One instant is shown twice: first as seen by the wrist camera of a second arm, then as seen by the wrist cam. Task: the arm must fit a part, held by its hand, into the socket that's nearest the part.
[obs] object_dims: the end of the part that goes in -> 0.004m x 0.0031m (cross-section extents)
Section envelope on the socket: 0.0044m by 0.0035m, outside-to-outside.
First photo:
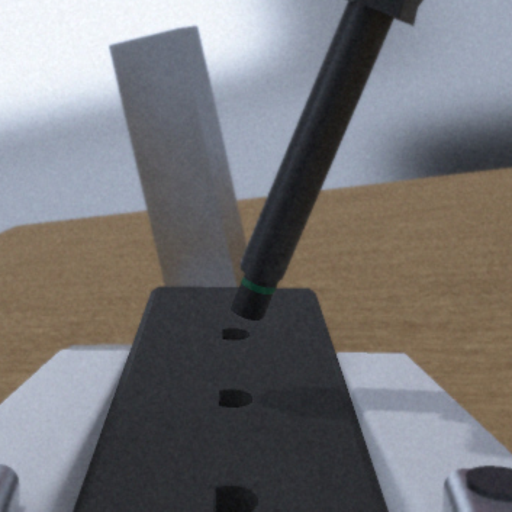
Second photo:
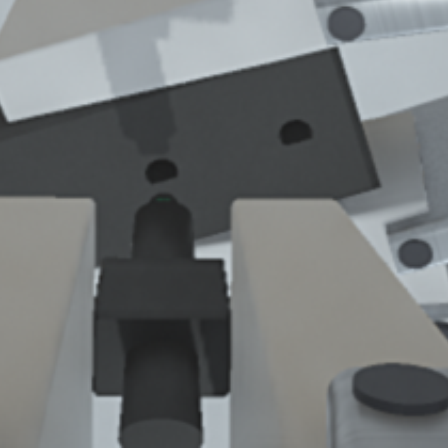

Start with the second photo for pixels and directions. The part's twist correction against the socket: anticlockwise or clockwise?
The twist correction is anticlockwise.

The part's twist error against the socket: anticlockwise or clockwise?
The twist error is clockwise.

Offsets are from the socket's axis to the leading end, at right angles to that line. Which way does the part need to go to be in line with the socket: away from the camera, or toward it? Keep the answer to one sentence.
It needs to go away from the camera.

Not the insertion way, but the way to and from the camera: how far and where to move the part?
1 mm farther from the camera

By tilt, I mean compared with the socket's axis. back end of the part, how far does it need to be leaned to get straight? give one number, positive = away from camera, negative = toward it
+21°

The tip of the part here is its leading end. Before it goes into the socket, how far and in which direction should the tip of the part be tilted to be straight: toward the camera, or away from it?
21° toward the camera

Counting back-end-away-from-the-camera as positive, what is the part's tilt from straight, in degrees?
-21 degrees
